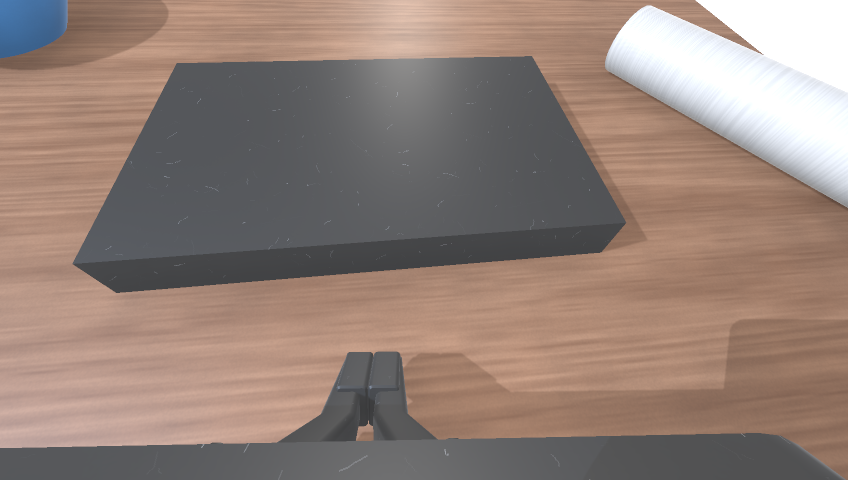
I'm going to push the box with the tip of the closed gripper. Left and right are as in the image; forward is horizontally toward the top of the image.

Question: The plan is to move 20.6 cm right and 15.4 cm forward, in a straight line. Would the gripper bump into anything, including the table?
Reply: Yes

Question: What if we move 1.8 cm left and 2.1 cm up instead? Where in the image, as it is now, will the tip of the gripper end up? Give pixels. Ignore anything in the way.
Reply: [296, 346]
